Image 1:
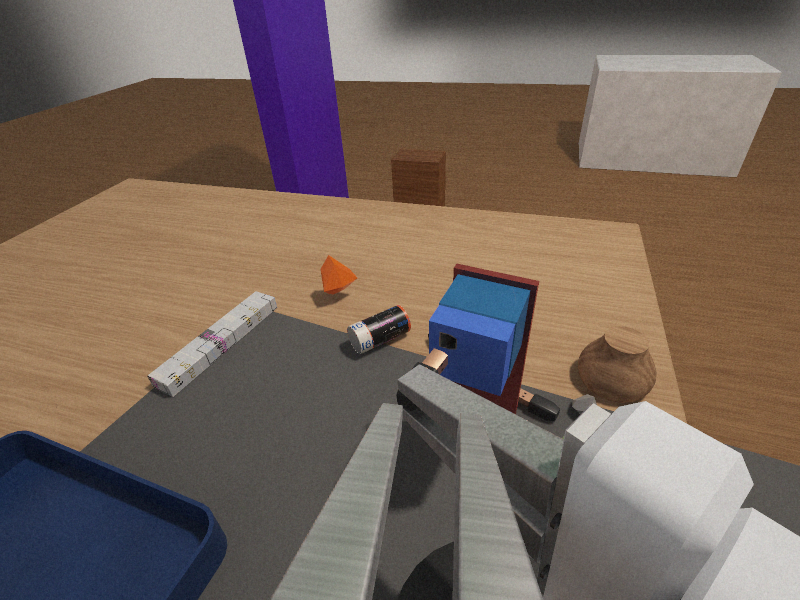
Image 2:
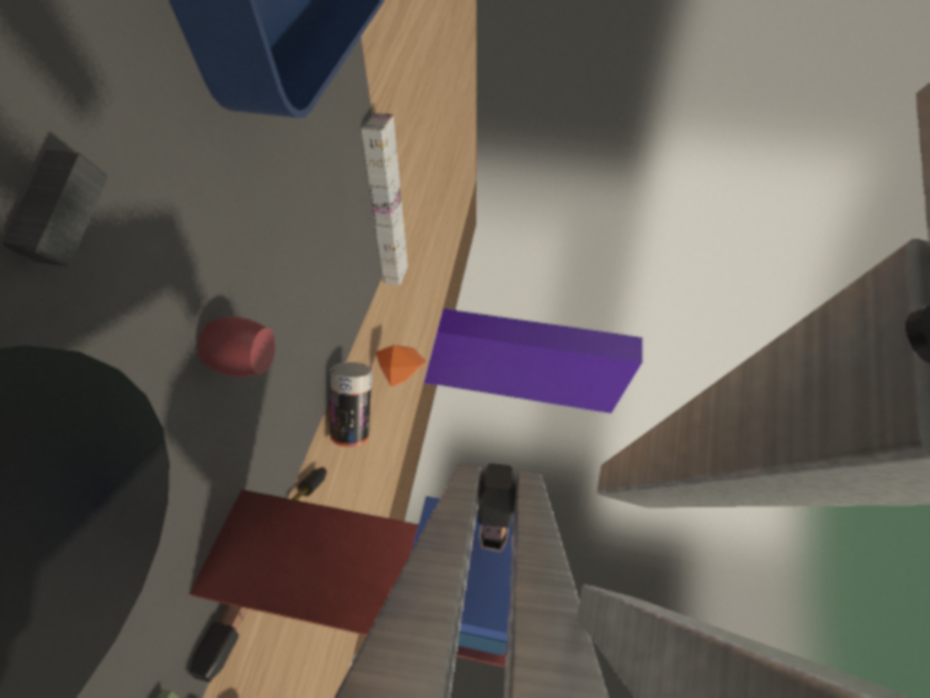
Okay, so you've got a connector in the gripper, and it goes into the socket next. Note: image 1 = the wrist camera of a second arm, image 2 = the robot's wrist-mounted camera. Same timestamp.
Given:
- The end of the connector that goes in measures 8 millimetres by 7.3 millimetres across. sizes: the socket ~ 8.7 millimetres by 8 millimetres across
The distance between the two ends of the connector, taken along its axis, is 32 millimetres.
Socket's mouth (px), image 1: (448, 341)
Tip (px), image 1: (441, 356)
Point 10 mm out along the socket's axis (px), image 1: (440, 354)
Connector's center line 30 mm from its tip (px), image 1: (406, 400)
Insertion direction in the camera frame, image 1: [0.44, -0.56, 0.70]
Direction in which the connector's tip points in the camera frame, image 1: [0.56, -0.54, 0.63]
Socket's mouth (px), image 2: (493, 536)
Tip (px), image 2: (493, 528)
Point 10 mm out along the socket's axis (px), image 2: (494, 527)
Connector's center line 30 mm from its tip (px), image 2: (498, 479)
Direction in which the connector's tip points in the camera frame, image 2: [-0.01, 0.73, 0.68]
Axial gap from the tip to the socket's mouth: 10.7 mm
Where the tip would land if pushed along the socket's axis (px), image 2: (492, 539)
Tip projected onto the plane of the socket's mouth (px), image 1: (449, 342)
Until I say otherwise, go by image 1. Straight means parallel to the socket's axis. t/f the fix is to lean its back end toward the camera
true
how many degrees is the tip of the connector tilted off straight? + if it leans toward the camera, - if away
+4°
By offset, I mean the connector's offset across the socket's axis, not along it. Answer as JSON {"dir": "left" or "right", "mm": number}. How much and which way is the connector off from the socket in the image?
{"dir": "right", "mm": 0.9}
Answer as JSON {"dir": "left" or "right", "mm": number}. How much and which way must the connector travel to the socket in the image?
{"dir": "left", "mm": 0.9}
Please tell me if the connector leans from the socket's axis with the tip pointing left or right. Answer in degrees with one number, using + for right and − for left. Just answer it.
7
